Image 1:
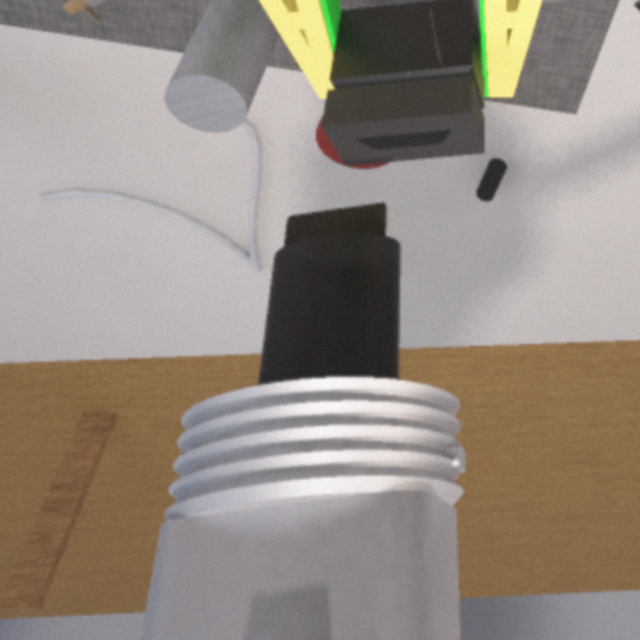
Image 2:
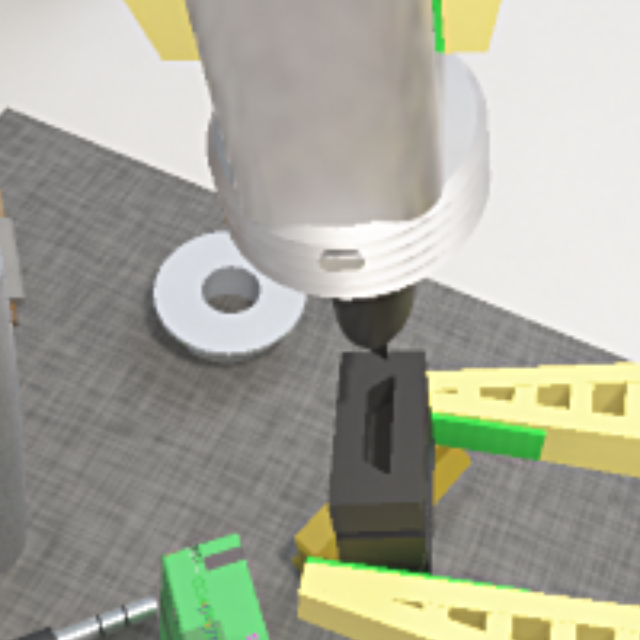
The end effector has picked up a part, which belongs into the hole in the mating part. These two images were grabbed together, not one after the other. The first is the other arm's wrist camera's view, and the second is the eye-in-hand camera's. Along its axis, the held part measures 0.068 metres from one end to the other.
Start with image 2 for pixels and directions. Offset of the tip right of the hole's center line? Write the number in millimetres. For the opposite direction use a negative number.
1.9
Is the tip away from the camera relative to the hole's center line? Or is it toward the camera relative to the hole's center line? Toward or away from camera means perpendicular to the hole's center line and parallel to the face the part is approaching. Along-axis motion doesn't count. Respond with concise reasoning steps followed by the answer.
Image 2: tip at [378, 314], hole at [378, 423]
Image 1: tip at [340, 213], hole at [405, 140]
Let g be the gap along the axis, d the offset away from image 2's camera, and s the offset to the right in image 2
s ≈ 1.9 mm
In image 2 it looks 12.7 mm out along the axis: 0.54 g + 0.84 d - 0.01 s = 12.7
In image 1 it looks 10.5 mm out along the axis: 0.84 g + 0.25 d - 0.49 s = 10.5
Solving: g = 11.3 mm, d = 7.9 mm
So: away
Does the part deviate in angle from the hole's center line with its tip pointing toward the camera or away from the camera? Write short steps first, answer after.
If it were straight, the part would be seen about 37° from end-on
It's seen about 34° from end-on
Its tail end leans 37 - 34 = 3° toward the camera, so its tip points away from the camera
So: away
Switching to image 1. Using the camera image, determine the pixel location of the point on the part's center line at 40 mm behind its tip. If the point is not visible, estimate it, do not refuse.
[316, 562]
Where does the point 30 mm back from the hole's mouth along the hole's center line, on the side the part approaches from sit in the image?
[388, 350]
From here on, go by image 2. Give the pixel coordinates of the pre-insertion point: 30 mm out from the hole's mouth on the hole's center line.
[354, 269]
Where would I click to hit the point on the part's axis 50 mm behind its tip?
[331, 18]
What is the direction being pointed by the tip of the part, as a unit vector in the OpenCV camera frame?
[0.00, 0.69, 0.72]
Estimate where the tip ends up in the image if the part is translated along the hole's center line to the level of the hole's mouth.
[386, 367]
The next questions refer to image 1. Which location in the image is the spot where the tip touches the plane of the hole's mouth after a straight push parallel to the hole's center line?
[349, 143]
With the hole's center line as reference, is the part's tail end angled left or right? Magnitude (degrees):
right, 3 degrees
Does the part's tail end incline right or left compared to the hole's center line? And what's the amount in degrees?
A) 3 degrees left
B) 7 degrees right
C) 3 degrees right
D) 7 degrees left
C
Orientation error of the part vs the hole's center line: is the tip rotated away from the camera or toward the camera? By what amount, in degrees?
away, 1 degree
